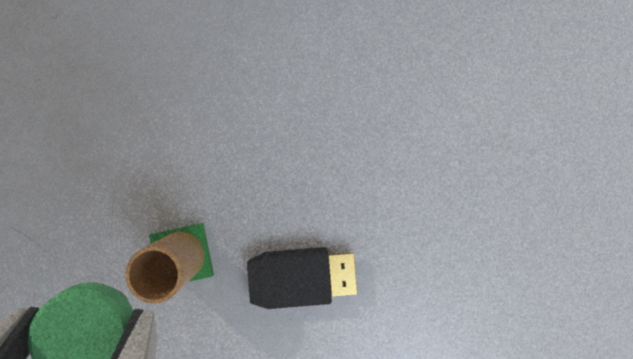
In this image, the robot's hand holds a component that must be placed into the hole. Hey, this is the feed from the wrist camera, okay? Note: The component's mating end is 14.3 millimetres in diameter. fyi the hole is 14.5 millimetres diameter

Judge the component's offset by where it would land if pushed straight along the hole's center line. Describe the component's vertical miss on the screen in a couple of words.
Too far down
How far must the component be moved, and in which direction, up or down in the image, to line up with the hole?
3.2 mm up
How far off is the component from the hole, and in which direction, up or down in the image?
3.2 mm down
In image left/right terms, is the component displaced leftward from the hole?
Yes
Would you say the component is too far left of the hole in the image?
Yes
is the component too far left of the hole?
yes
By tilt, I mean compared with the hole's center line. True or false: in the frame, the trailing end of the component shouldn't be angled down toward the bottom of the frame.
False
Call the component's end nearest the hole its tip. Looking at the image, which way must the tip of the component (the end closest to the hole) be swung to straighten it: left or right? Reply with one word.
right
